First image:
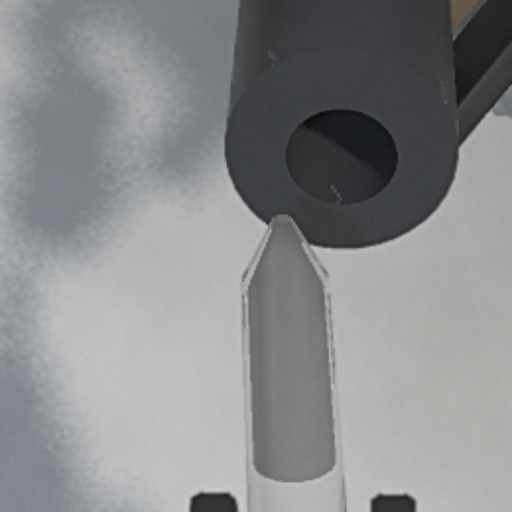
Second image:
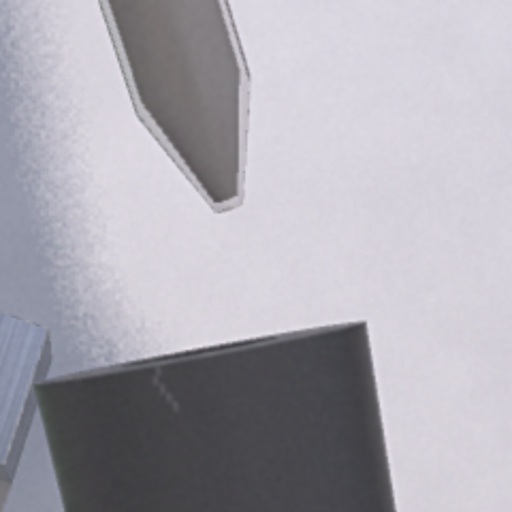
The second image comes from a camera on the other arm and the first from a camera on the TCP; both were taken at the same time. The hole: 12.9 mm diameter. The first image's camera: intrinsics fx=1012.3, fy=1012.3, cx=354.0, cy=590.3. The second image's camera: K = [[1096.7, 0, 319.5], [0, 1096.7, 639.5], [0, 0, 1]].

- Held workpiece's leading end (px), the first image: [282, 222]
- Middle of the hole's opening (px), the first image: [341, 159]
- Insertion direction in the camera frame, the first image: [0.01, -0.88, 0.48]
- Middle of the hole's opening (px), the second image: [200, 351]
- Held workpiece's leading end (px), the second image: [229, 209]
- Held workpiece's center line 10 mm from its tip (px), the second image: [188, 79]
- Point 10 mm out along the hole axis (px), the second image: [173, 220]
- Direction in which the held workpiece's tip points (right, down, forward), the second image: [0.30, 0.91, 0.28]
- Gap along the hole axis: 1.04 cm
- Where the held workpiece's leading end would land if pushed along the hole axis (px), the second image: [254, 340]
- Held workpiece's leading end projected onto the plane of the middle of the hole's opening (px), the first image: [286, 158]

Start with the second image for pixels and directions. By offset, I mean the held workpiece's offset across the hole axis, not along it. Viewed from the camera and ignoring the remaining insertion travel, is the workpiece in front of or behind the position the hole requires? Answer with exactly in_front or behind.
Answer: behind

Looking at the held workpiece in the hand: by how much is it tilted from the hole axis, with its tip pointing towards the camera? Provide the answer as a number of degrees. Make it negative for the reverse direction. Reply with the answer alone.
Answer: 0.9

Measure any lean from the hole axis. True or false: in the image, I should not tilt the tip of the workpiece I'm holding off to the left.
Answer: False

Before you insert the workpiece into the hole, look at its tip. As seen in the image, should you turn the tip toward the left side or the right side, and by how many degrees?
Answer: The left side, 7.4 degrees
